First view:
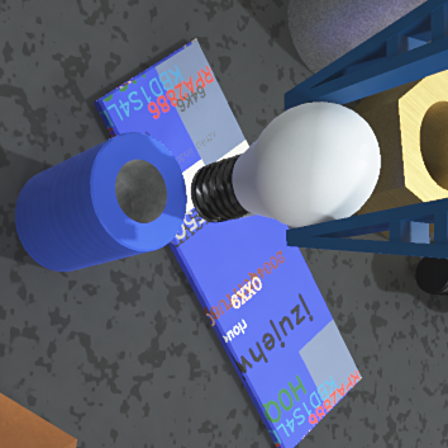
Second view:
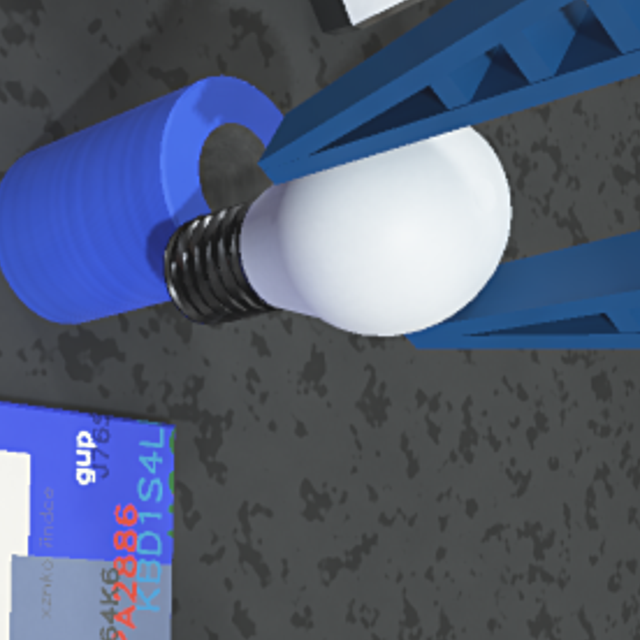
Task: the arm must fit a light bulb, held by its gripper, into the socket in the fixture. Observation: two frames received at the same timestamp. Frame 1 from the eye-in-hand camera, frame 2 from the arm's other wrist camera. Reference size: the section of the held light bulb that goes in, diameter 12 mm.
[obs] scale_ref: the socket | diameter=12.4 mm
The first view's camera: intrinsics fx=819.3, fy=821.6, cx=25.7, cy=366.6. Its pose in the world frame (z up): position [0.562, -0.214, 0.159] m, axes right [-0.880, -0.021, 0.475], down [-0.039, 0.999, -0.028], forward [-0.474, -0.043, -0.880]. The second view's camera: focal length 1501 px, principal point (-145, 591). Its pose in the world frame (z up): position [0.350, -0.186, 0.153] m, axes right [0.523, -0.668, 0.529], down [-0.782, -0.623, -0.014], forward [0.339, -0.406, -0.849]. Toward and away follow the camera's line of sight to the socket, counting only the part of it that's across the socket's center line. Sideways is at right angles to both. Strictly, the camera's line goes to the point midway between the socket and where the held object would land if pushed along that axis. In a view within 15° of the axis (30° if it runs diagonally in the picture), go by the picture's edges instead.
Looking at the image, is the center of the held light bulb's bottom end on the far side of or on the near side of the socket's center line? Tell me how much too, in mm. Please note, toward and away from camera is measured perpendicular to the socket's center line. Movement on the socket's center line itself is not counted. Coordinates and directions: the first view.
14.3 mm to the far side
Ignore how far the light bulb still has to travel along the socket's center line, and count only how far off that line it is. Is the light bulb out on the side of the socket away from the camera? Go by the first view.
Yes
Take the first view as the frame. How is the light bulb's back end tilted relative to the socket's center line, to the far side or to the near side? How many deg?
1° to the far side
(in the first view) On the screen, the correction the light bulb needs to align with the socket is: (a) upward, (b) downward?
(a) upward
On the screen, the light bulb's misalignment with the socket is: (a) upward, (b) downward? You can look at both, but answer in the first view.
(b) downward
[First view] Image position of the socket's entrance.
(141, 191)
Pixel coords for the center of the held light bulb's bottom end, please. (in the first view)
(211, 194)
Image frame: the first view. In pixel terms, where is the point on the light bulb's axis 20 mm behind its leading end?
(289, 173)
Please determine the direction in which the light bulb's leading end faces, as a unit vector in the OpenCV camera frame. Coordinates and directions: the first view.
[-0.50, 0.01, 0.87]
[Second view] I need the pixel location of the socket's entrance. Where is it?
(237, 177)
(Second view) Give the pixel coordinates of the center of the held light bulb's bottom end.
(201, 272)
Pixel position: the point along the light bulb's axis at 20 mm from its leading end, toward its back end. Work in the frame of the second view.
(344, 233)
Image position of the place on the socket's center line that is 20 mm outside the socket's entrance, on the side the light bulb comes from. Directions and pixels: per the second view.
(382, 129)
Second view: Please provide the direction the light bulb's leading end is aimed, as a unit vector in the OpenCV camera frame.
[-0.50, 0.01, 0.87]
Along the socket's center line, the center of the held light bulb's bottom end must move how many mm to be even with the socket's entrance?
2.8 mm
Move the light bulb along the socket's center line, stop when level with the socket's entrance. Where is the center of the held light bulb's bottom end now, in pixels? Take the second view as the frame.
(183, 277)
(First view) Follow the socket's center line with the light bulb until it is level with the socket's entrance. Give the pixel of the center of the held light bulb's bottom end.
(202, 197)
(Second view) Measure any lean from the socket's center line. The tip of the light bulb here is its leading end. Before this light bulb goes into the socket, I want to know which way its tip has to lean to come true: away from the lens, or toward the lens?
Toward the lens
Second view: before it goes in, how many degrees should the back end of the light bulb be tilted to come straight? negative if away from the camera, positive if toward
-2°
